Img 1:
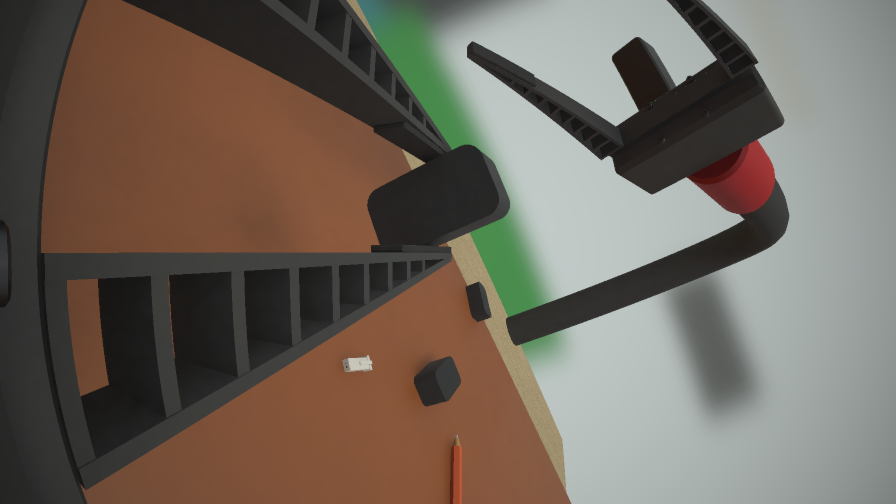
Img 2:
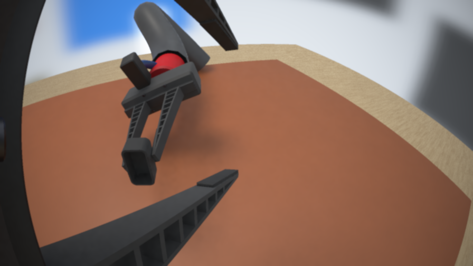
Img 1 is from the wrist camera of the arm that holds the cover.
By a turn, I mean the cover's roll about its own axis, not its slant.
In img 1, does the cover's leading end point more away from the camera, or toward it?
away
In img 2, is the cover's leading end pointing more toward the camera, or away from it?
toward
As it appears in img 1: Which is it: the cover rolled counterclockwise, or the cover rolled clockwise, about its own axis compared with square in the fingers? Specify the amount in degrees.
21.4° counterclockwise
